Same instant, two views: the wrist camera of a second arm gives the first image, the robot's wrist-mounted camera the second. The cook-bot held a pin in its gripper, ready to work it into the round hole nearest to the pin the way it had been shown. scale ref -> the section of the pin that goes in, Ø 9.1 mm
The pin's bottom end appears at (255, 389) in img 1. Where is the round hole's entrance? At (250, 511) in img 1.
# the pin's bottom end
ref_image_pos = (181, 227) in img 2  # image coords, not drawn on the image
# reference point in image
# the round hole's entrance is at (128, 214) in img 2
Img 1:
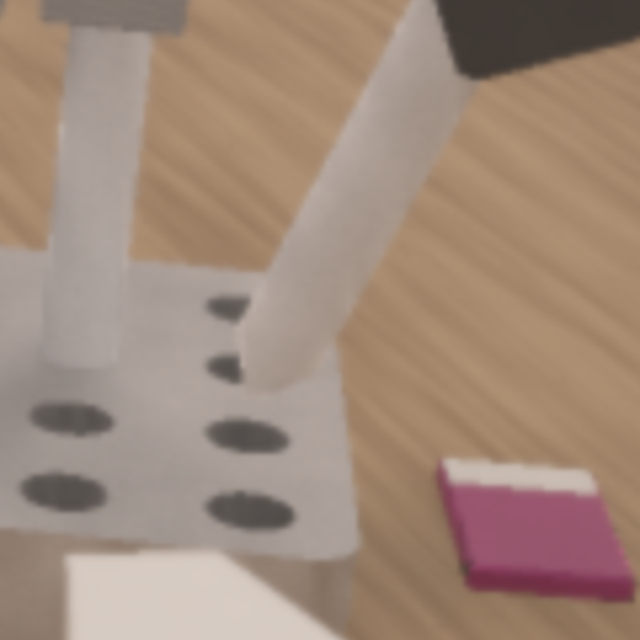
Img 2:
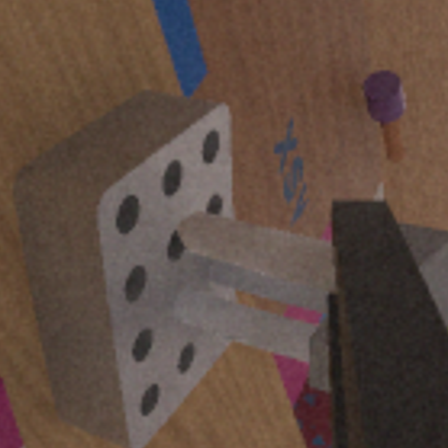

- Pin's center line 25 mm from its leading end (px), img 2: (262, 249)
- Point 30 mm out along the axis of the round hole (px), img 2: (246, 246)
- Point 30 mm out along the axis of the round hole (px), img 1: (289, 234)
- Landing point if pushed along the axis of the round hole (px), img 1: (239, 508)
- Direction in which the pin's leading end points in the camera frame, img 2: [-0.72, -0.04, 0.70]
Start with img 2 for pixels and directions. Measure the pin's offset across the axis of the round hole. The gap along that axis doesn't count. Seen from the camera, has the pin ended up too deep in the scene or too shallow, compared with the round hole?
Too deep
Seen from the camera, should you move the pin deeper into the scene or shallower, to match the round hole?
Shallower
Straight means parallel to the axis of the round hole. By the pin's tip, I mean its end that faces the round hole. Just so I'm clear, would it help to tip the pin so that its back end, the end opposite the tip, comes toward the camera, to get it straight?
No
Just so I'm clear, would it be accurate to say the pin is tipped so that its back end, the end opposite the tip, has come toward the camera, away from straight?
Yes
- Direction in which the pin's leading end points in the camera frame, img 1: [-0.36, 0.69, 0.63]
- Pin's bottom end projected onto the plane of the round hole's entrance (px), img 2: (131, 213)
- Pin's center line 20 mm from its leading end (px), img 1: (341, 232)
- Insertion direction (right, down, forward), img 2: [-0.90, -0.15, 0.40]
